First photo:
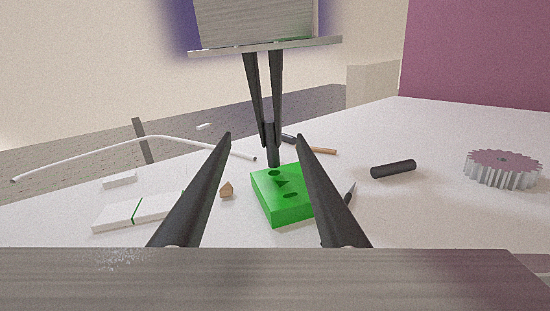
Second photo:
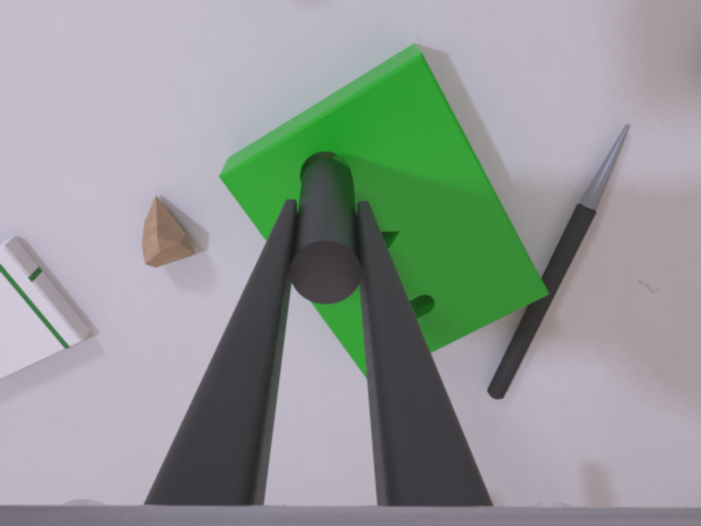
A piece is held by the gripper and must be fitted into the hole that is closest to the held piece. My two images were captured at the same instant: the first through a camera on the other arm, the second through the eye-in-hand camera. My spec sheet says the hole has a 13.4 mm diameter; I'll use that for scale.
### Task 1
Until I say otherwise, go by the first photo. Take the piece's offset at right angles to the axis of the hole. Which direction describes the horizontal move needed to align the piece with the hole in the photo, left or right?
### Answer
Left
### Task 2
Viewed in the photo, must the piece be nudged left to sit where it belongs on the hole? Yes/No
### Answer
Yes
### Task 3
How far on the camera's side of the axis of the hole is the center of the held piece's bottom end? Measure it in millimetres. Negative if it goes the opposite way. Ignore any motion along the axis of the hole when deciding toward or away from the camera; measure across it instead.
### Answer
-1
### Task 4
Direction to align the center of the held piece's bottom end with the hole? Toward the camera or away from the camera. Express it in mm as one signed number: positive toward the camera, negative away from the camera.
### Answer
1
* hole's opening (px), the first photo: (274, 172)
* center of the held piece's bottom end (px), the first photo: (274, 165)
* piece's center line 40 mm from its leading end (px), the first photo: (270, 129)
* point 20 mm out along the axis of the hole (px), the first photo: (272, 155)
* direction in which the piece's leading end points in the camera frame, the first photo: [0.09, 0.91, 0.40]
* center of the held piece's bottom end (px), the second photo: (327, 183)
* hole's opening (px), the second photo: (325, 176)
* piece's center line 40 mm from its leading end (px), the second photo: (326, 253)
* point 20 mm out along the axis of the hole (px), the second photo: (324, 204)
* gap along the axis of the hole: 8 mm
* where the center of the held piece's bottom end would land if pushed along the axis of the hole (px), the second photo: (327, 173)
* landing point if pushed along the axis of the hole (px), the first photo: (274, 172)
